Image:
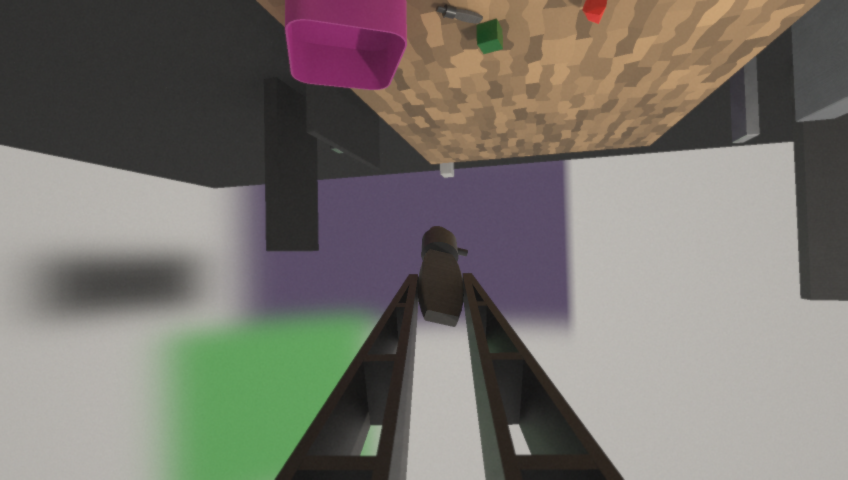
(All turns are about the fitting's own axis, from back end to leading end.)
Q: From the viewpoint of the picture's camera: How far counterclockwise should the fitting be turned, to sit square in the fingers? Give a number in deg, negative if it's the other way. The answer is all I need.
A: 17
